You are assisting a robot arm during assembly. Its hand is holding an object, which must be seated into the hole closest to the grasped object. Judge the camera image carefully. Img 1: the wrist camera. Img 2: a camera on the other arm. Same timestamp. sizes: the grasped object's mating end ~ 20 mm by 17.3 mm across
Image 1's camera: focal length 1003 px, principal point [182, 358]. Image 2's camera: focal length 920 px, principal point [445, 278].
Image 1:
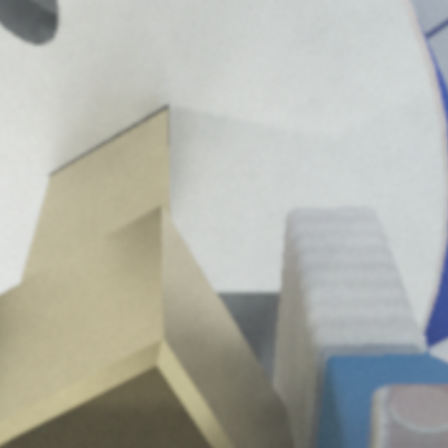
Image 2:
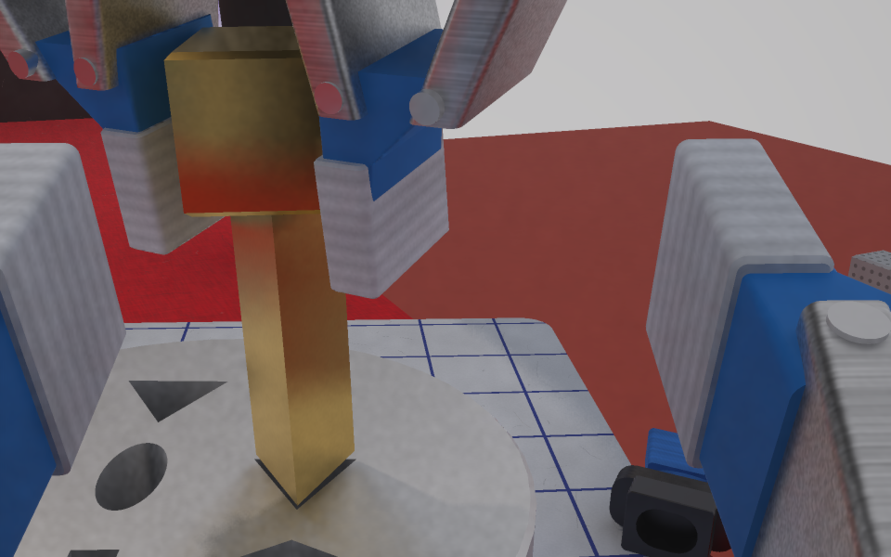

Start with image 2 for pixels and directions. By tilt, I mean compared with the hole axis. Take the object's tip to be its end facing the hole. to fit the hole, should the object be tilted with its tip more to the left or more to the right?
left
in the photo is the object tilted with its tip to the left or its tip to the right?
right
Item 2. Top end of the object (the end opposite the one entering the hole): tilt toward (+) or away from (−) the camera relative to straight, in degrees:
3°
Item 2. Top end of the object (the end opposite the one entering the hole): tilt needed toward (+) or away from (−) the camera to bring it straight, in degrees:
-3°
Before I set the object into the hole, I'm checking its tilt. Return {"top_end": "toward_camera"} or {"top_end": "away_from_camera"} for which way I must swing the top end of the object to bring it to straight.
{"top_end": "away_from_camera"}
